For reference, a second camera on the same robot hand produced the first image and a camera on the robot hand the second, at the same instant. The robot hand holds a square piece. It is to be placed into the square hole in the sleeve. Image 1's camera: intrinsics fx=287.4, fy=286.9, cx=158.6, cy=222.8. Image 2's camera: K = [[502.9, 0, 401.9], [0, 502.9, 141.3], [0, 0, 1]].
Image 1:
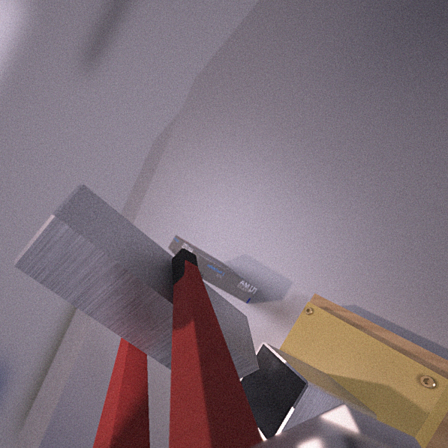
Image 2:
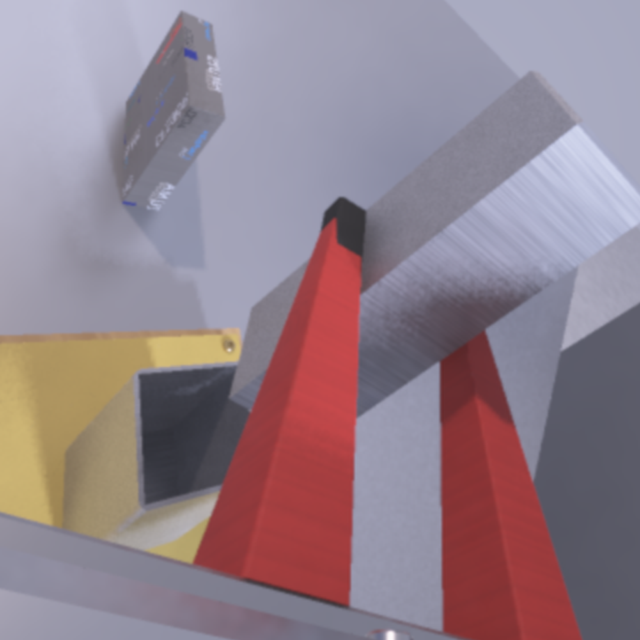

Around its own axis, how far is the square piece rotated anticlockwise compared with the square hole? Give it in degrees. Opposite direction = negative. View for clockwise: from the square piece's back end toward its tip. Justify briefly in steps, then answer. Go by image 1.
Across its tip, its midline runs from (210, 366) to (252, 342)
Matched to the square hole, that would run from (213, 376) to (247, 333)
So it's rolled about 27° clockwise
Answer: -27

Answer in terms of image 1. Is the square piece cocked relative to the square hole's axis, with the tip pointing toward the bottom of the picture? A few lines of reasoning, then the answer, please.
Tip at (230, 355)
50 mm back along its center line: (149, 295)
If it were straight, that would be at (139, 313)
The difference has a component of 20.2 px toward the top of the picture
At about 2.52 px/mm, that's 20.2 / 2.52 = 8.0 mm
Its back end leans asin(8.0 / 50) = 9° that way, so its tip points toward the bottom of the picture
Answer: yes

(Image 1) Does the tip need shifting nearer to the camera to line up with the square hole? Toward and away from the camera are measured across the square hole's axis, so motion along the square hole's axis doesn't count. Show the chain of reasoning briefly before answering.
Image 1: tip at (230, 355), square hole at (266, 388)
Image 2: tip at (280, 374), square hole at (200, 424)
Let g be the gap along the axis, d the offset away from image 1's camera, and s the offset downward in image 1
s ≈ -7.1 mm
In image 1 it looks 17.6 mm out along the axis: 0.68 g + 0.74 d + 0.02 s = 17.6
In image 2 it looks 4.2 mm across the axis (down is positive): -0.98 d - 0.18 s = 4.2
Solving: g = 29.3 mm, d = -3.0 mm
Answer: no

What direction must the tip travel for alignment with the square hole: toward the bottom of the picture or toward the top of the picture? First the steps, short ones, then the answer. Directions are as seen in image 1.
Tip at (230, 355), square hole at (266, 388)
Gap along the axis ≈ 29.4 mm
Pushed straight in, it lands at (274, 375)
Its miss has a component of 15.5 px toward the top of the picture
Scale that way ≈ 2.18 px/mm
Offset = 15.5 / 2.18 = 7.1 mm
Answer: down
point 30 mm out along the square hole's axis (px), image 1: (220, 368)
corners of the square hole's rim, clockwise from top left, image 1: (263, 343), (306, 383), (269, 444), (233, 392)
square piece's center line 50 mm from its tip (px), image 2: (419, 267)
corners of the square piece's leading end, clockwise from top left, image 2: (251, 315), (319, 356), (312, 440), (231, 398)
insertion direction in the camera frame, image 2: [-0.64, 0.65, 0.41]
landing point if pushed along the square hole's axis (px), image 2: (225, 421)
